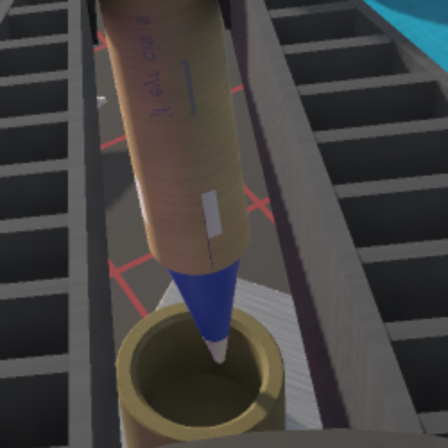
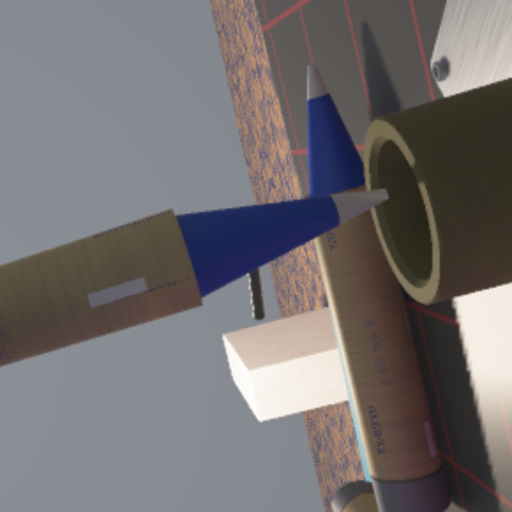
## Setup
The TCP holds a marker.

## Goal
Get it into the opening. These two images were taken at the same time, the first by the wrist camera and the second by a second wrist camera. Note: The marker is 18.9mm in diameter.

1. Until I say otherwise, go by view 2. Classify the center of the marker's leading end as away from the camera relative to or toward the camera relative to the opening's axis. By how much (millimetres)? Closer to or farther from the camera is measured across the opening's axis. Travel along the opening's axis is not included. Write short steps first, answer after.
View 2: leading end at [386, 194], opening at [399, 212]
View 1: leading end at [219, 359], opening at [198, 366]
Let g be the gap along the axis, d the offset away from view 2's camera, and s the offset downward in view 2
s ≈ -3.7 mm
In view 2 it looks 1.2 mm out along the axis: 0.96 g + 0.27 d = 1.2
In view 1 it looks 4.4 mm across the axis (right is positive): -0.56 d - 0.83 s = 4.4
Solving: g = 1.9 mm, d = -2.4 mm
So: toward, 2.4 mm

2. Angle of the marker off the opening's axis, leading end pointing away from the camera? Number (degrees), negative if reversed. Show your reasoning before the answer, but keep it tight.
If it were straight, the marker would be seen about 74° from end-on
It's seen about 78° from end-on
Its tail end leans 78 - 74 = 4° away from the camera, so its leading end points toward the camera
So: -4

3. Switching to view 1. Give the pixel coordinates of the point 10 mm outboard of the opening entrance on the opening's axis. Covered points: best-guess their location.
[195, 335]

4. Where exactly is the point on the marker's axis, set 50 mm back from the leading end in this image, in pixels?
[188, 174]

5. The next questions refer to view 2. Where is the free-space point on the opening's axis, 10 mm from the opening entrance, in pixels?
[340, 228]

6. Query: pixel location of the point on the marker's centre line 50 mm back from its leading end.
[107, 282]

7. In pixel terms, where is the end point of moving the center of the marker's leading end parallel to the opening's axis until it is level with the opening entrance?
[397, 190]

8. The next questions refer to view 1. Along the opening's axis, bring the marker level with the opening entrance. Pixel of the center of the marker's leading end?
[220, 365]

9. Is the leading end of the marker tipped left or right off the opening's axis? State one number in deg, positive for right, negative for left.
3

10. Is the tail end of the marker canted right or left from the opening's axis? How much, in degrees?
left, 3°

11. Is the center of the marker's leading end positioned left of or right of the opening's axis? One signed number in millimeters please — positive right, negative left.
4.4

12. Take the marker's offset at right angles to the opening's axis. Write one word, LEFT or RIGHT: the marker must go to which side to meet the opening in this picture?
LEFT
